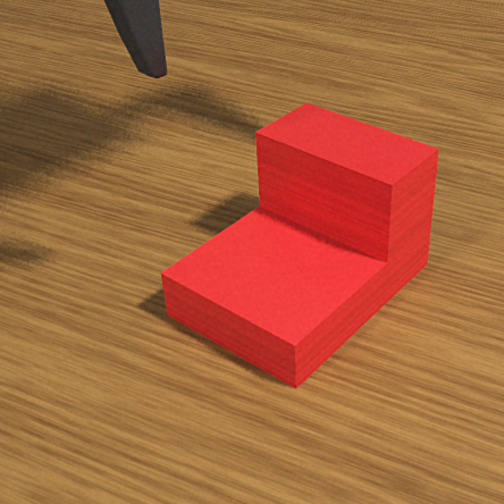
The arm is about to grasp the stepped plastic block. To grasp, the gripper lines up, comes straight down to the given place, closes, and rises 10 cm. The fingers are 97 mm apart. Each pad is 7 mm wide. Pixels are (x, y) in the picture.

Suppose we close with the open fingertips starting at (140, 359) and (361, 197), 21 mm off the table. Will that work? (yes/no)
no
